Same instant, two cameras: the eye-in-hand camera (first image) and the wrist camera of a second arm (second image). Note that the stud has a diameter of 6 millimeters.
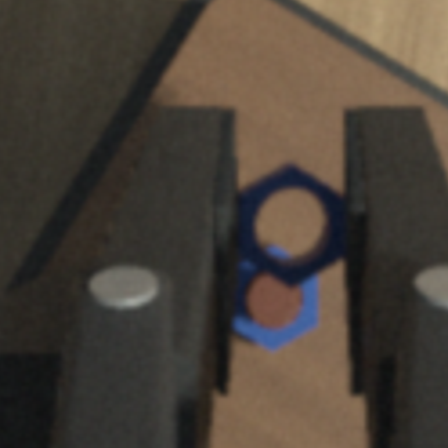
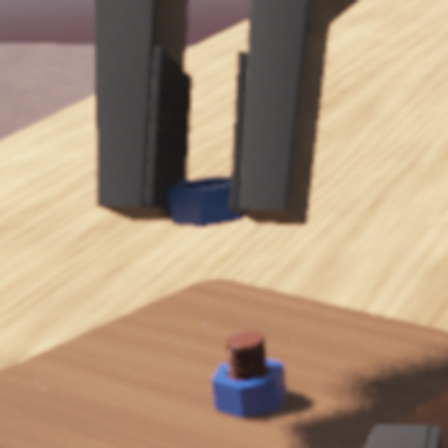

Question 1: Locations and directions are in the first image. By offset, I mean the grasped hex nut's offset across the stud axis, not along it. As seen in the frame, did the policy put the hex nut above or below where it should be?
Above

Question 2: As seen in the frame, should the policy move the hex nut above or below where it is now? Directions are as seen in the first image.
Below

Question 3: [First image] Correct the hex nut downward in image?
Yes

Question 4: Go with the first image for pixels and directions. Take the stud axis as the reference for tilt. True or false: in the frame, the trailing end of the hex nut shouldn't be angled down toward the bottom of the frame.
True

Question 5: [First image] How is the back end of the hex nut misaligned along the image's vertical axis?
Tilted down
